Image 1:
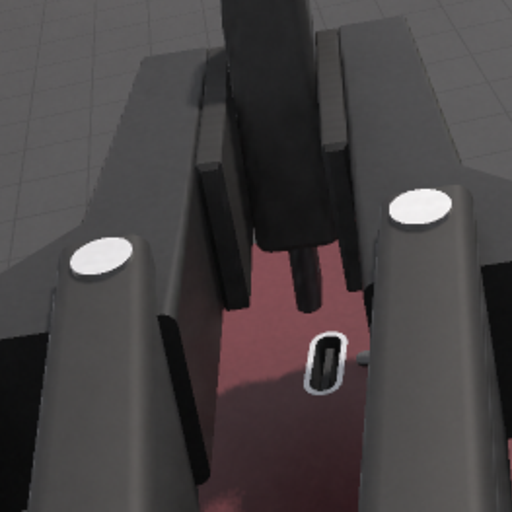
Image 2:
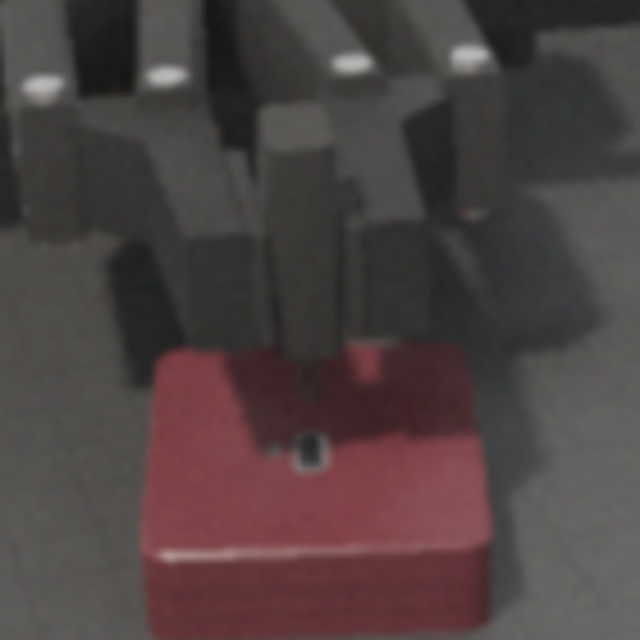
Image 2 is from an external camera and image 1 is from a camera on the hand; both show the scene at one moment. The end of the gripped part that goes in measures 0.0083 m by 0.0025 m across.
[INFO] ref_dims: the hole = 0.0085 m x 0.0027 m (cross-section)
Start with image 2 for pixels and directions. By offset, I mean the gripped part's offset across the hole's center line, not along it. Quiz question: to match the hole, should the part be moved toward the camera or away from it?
Toward it

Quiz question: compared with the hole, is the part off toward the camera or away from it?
Away from it

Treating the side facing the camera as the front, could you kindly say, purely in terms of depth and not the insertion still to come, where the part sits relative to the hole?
Behind it

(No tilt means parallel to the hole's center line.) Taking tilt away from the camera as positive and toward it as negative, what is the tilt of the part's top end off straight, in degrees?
-9°

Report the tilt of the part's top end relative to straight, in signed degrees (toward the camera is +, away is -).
+9°

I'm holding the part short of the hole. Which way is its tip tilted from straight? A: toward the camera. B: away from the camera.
B

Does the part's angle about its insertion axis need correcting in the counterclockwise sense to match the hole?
No.

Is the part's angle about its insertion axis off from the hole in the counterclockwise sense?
Yes.

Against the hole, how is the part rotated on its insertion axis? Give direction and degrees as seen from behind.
Anticlockwise 8°
